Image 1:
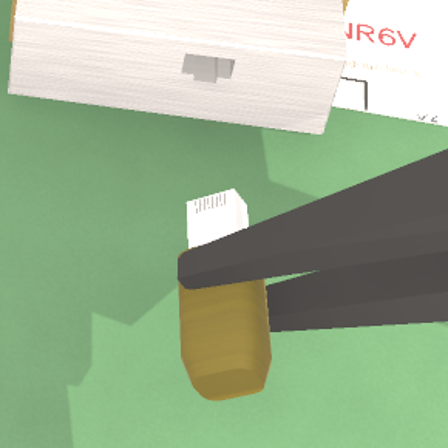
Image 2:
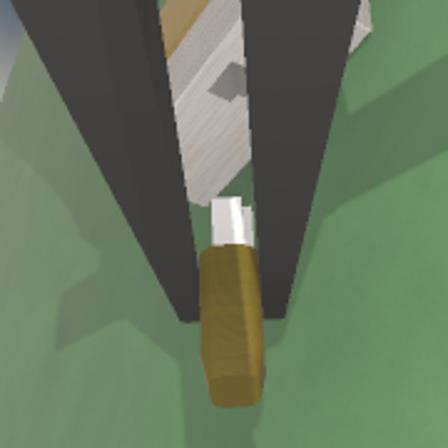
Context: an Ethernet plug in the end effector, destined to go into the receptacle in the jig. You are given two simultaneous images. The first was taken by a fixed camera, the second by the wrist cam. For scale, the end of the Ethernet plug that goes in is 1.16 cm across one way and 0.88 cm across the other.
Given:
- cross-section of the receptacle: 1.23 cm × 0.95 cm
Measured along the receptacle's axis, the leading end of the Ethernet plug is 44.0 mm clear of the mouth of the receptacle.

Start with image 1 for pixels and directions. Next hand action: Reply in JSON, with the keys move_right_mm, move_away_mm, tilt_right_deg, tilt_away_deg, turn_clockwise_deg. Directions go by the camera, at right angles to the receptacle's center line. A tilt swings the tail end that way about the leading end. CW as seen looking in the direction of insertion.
{"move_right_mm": -2.0, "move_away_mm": 1.8, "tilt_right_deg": -3, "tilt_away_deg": -1, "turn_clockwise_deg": 35}
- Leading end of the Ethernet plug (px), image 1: (216, 202)
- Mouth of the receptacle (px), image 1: (208, 66)
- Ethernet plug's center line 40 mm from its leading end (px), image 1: (226, 359)
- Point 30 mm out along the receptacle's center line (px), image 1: (207, 159)
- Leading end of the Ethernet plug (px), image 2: (228, 213)
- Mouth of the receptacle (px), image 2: (231, 82)
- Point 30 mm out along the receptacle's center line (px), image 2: (231, 173)
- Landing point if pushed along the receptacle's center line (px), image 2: (227, 74)
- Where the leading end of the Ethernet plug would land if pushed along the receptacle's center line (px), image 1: (216, 61)

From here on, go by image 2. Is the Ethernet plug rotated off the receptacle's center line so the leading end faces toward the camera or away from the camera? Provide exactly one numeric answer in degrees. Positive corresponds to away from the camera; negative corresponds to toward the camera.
2

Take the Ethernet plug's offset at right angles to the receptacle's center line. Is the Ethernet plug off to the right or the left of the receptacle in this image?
The left

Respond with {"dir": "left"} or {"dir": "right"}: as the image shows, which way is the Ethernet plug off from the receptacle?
{"dir": "left"}
